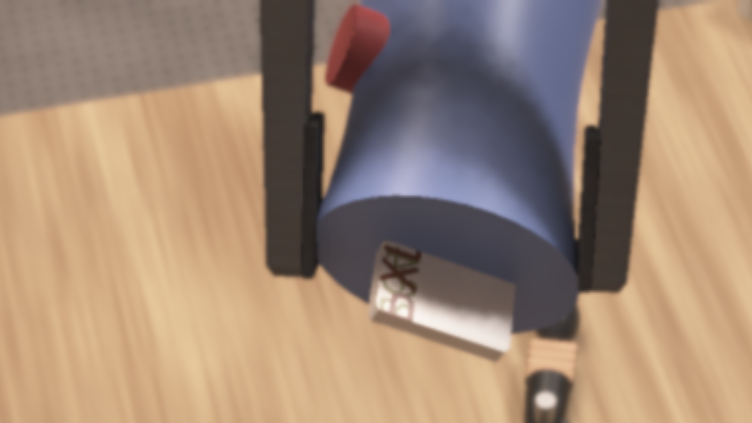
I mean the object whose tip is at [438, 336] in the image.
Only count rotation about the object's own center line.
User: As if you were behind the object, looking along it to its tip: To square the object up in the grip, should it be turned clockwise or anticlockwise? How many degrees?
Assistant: Clockwise, 23°
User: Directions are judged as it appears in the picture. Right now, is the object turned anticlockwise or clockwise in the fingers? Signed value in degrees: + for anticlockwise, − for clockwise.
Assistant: -23
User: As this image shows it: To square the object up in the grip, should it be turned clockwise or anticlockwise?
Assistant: Anticlockwise
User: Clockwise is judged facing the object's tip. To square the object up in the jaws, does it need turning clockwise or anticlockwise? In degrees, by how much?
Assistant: Anticlockwise, 23°
